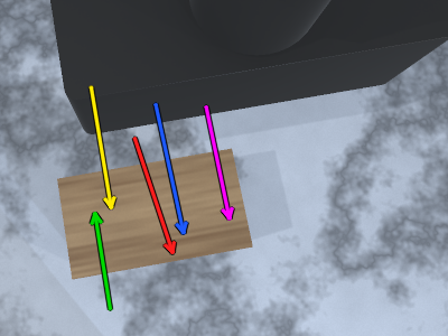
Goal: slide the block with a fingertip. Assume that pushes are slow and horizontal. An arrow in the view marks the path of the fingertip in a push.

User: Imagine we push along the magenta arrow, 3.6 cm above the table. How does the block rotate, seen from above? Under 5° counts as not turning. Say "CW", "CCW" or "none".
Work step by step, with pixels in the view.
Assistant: The push goes from (206, 106) to (229, 218).
In the view, it goes mostly down.
The center of mass is at (152, 218).
The push's line passes right of the center of mass.
Pushing down, right of the center of mass, turns it clockwise.
Answer: CW
